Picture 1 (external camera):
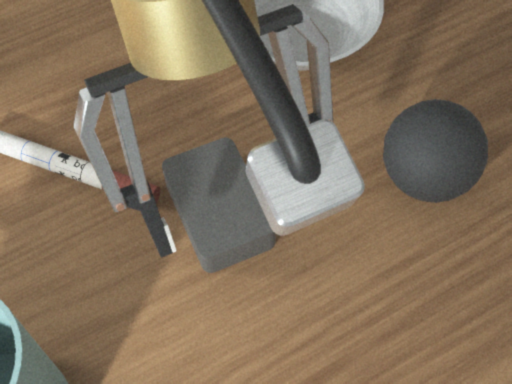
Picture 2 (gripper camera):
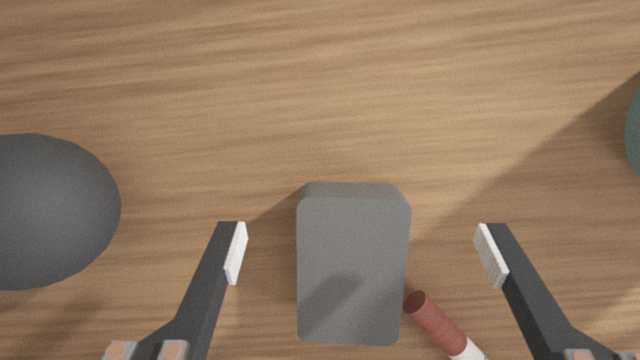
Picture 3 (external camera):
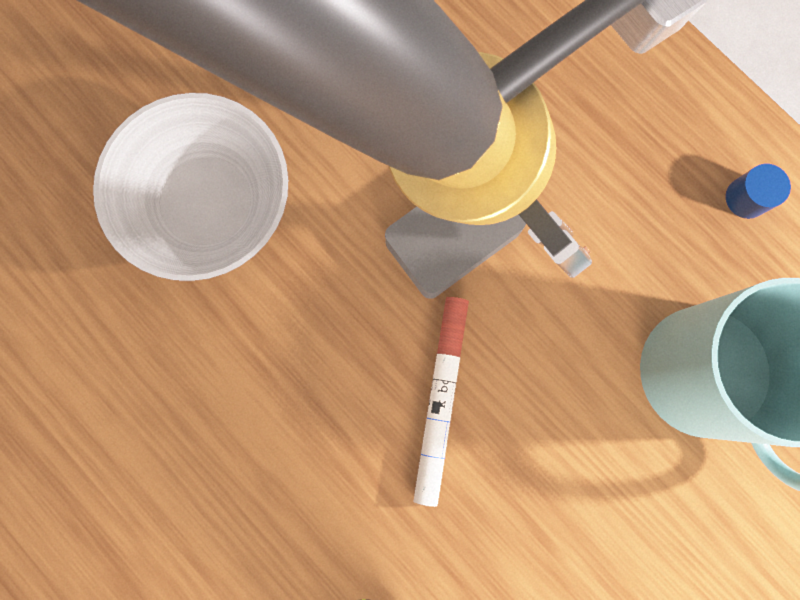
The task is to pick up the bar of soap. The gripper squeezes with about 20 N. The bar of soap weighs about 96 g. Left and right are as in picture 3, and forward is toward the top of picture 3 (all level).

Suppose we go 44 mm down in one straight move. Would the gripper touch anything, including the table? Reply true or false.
false
